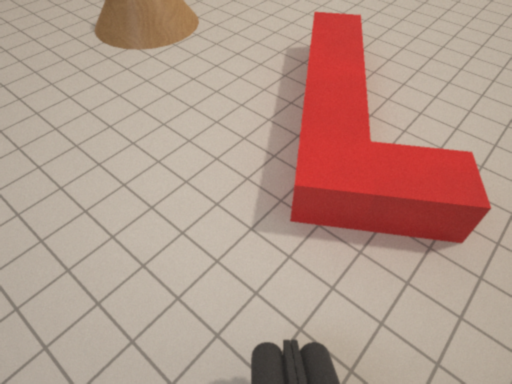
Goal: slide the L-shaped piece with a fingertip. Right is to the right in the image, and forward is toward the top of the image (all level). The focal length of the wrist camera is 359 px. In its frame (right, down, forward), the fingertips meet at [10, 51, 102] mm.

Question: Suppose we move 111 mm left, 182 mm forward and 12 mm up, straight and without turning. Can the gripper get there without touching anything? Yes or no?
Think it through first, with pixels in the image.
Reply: Path of the gripper's tip: [289, 372] to [81, 28]
Height above the table: 13 mm to 25 mm
Nothing is in the way.
Answer: Yes
